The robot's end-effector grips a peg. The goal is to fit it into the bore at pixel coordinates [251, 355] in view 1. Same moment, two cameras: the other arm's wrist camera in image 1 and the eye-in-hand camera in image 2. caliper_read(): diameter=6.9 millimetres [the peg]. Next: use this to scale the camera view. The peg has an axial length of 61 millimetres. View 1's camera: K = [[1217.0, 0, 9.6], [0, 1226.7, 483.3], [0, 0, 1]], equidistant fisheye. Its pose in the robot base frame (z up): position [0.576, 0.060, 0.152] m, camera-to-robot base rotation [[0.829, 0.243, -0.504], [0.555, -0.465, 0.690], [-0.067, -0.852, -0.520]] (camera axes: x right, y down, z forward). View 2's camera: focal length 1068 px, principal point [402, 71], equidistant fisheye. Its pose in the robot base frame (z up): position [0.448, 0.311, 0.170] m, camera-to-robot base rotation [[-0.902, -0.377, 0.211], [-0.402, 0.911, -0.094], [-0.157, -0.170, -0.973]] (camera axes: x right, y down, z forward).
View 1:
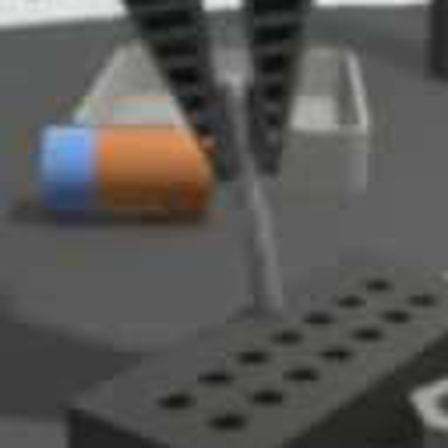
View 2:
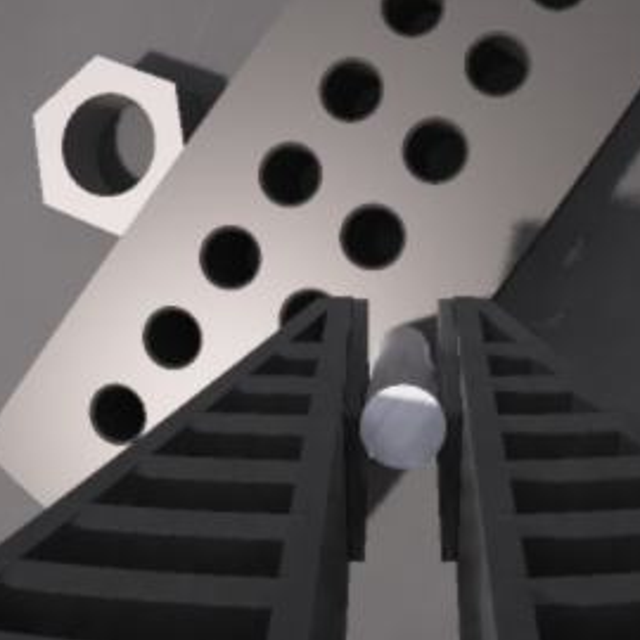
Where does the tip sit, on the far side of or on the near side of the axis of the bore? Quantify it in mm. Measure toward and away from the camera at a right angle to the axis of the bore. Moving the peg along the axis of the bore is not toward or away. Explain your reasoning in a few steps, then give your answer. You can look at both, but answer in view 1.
Tip at [268, 308], bore at [251, 355]
Gap along the axis ≈ 0.7 mm
Pushed straight in, it lands at [267, 310]
Its miss has a component of 45.9 px to the far side
Scale that way ≈ 1.66 px/mm
Offset = 45.9 / 1.66 = 27.7 mm
Answer: Far side, 27.7 mm
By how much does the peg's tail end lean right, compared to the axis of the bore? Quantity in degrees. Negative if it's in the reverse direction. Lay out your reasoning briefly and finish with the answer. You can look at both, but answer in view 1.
Tip at [268, 308]
50 mm back along its center line: [239, 122]
If it were straight, that would be at [271, 121]
The difference has a component of 31.8 px left
At about 4.05 px/mm, that's 31.8 / 4.05 = 7.9 mm
Its tail end leans asin(7.9 / 50) = 9° that way, so its tip points right
Answer: -9
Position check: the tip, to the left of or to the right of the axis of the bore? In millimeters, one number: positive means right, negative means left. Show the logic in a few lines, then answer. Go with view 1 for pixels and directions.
Tip at [268, 308], bore at [251, 355]
Gap along the axis ≈ 0.7 mm
Pushed straight in, it lands at [267, 310]
Its miss has a component of 14.9 px right
Scale that way ≈ 3.96 px/mm
Offset = 14.9 / 3.96 = 3.8 mm
Answer: 3.8
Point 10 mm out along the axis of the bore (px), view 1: [252, 317]
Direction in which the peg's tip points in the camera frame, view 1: [0.22, 0.85, 0.47]
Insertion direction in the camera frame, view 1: [0.07, 0.85, 0.52]
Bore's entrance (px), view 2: [435, 150]
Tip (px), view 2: [402, 350]
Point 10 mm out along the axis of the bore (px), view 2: [425, 142]
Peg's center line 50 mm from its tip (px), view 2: [402, 406]
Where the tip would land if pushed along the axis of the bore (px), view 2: [403, 349]
